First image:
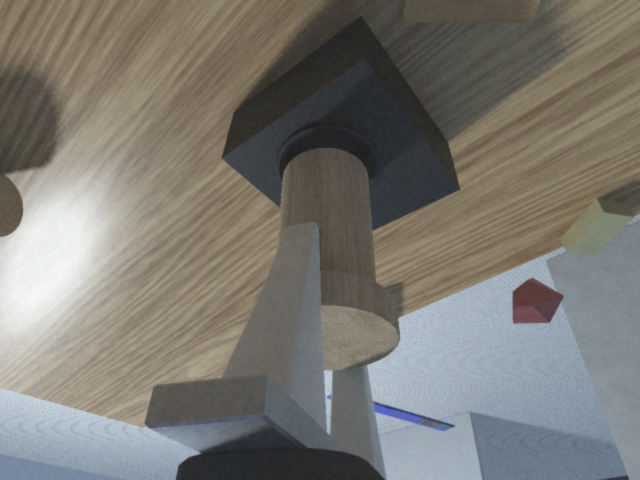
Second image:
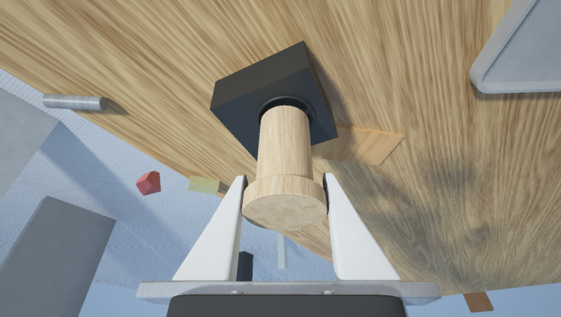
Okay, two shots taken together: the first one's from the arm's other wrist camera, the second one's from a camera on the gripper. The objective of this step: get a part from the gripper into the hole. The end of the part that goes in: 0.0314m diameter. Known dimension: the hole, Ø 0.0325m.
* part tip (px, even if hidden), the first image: [325, 177]
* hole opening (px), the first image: [327, 170]
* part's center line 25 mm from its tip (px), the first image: [325, 228]
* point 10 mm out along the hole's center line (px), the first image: [327, 188]
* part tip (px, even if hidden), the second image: [284, 122]
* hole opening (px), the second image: [285, 120]
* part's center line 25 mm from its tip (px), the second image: [284, 151]
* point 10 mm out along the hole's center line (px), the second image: [286, 130]
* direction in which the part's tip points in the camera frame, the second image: [0.01, -0.79, 0.62]
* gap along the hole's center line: 2.7 mm
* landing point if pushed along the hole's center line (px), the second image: [284, 119]
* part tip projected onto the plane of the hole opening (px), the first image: [325, 172]
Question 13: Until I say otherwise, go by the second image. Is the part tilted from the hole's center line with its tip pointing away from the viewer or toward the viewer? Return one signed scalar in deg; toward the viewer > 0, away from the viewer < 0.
0.0
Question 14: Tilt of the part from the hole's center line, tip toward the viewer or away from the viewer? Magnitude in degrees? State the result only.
0.0 deg
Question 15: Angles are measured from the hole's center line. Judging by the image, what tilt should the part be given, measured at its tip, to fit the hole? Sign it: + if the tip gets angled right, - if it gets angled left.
-2.6°
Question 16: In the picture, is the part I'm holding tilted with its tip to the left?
No
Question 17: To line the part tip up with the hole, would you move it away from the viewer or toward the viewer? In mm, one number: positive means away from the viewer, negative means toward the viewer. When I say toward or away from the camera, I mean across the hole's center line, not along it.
+1.0
